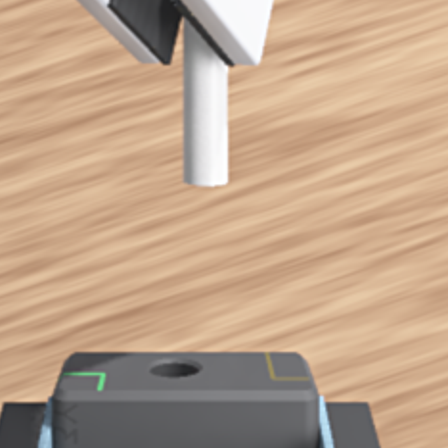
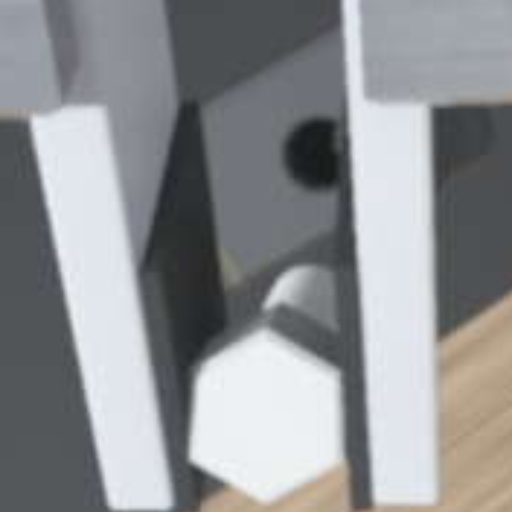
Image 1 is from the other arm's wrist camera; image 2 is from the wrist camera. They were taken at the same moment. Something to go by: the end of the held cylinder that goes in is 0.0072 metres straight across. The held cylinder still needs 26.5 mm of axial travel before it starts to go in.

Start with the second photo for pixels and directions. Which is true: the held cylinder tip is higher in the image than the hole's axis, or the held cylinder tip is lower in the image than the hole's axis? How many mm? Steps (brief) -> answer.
Tip at (311, 305), hole at (320, 154)
Gap along the axis ≈ 26.5 mm
Pushed straight in, it lands at (329, 261)
Its miss has a component of 106.7 px down in the image
Scale that way ≈ 9.39 px/mm
Offset = 106.7 / 9.39 = 11.4 mm
Answer: Lower, 11.4 mm
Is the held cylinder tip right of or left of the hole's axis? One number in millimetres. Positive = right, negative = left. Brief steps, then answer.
Tip at (311, 305), hole at (320, 154)
Gap along the axis ≈ 26.5 mm
Pushed straight in, it lands at (329, 261)
Its miss has a component of 8.5 px right
Scale that way ≈ 9.39 px/mm
Offset = 8.5 / 9.39 = 0.9 mm
Answer: 0.9
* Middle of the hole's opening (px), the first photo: (174, 367)
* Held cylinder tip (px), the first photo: (204, 181)
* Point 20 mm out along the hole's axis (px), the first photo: (174, 235)
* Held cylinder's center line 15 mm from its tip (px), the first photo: (204, 88)
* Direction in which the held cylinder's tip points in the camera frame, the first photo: [0.00, 1.00, 0.02]
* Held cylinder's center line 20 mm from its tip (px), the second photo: (292, 353)
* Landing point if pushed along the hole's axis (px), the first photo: (204, 345)
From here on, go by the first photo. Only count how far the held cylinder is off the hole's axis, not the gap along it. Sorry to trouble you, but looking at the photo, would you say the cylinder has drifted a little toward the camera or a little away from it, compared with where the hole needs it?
away
